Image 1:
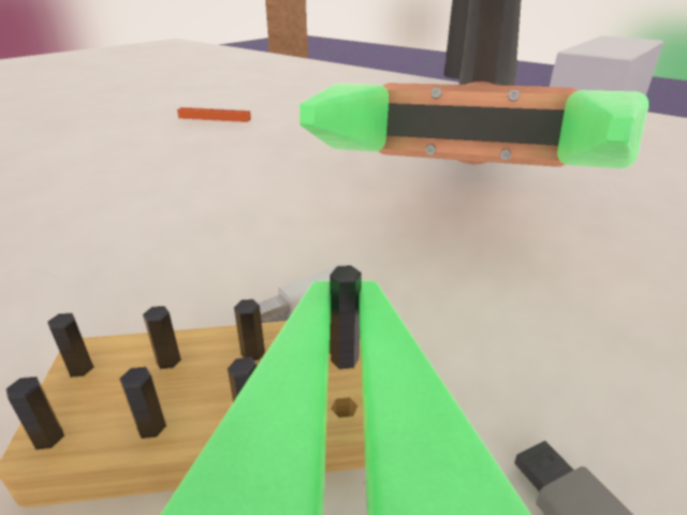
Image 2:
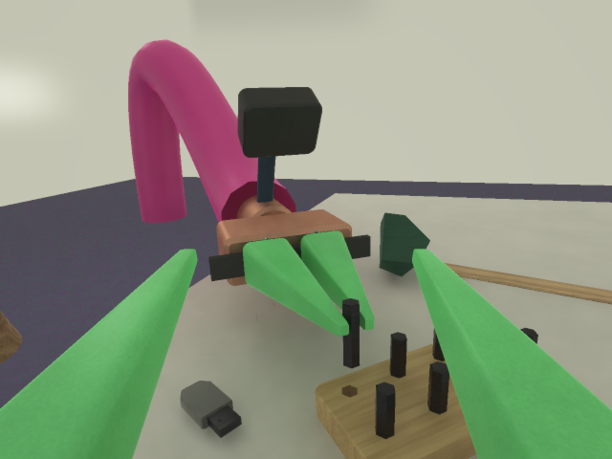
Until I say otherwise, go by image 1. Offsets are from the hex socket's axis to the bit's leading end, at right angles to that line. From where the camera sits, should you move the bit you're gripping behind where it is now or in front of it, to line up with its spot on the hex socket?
In front

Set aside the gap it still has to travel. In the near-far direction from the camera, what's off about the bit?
It's too far from the camera.

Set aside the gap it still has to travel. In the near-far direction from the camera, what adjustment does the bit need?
Move it nearer the camera.
